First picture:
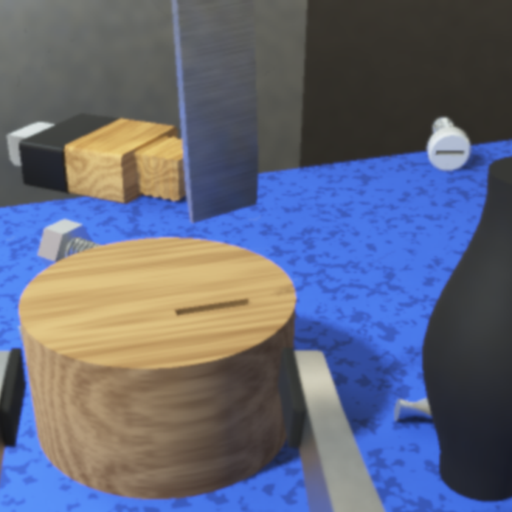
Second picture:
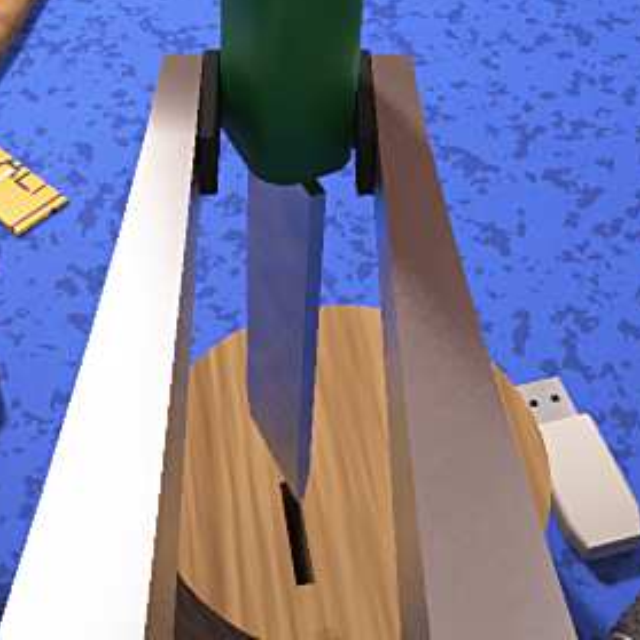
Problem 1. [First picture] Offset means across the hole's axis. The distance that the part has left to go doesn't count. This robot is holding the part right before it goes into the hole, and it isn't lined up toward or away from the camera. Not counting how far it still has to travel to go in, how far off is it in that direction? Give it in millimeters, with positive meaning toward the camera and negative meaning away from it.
+3.0 mm
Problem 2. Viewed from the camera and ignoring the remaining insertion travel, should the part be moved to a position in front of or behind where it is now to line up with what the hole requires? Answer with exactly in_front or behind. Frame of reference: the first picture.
behind
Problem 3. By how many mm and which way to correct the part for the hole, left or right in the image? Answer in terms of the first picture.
2.9 mm left
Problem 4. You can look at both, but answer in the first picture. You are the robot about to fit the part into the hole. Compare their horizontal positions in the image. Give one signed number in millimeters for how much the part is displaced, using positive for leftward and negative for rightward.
-2.9 mm
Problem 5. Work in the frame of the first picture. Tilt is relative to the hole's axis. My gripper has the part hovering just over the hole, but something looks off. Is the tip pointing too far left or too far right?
Too far right.
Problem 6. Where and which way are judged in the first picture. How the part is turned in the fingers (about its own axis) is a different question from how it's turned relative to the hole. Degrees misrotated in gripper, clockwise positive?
-25°
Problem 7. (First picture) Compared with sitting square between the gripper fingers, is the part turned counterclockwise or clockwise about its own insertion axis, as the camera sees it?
Counterclockwise
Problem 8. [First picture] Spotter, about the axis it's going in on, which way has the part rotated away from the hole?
Counterclockwise
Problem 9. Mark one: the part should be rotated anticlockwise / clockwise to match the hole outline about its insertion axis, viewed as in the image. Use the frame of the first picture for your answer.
clockwise
